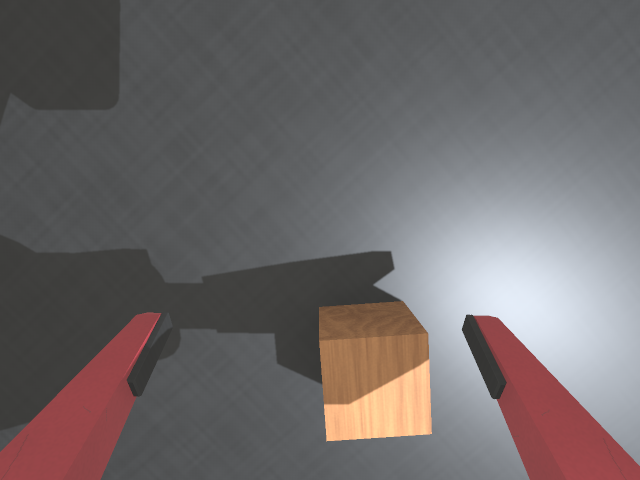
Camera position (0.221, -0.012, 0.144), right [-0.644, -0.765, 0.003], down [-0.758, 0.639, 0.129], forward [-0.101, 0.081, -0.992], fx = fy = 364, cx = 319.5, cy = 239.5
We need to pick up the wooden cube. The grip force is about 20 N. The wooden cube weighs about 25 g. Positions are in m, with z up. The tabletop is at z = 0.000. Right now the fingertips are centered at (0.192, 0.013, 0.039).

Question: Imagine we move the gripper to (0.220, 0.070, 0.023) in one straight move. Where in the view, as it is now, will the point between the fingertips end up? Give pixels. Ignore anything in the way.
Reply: (142, 348)

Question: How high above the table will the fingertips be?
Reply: 0.023 m

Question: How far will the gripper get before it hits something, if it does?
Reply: About 0.012 m

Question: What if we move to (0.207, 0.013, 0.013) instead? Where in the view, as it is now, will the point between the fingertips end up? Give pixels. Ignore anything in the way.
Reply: (292, 266)

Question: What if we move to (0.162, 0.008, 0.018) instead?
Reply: (382, 351)

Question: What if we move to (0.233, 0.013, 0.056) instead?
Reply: (212, 221)

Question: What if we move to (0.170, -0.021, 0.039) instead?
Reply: (451, 303)

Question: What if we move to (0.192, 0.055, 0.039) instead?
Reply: (215, 405)

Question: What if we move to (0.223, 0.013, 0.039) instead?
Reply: (249, 244)

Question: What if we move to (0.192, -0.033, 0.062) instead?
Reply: (469, 231)
